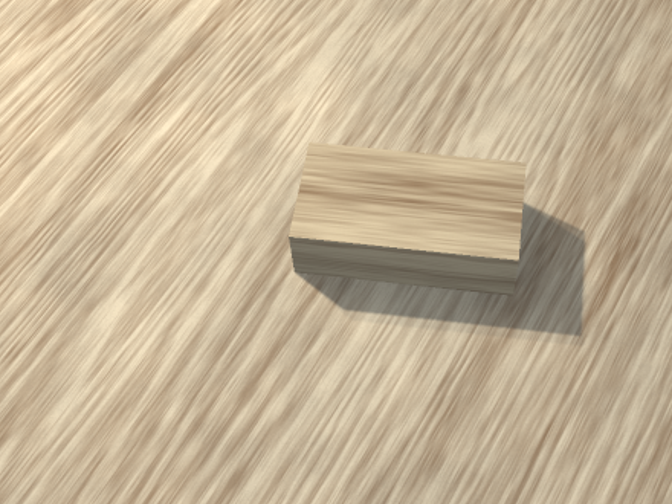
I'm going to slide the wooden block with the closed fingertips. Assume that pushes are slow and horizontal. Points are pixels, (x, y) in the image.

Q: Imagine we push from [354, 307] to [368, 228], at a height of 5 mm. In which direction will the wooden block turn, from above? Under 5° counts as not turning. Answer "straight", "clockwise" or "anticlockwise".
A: clockwise
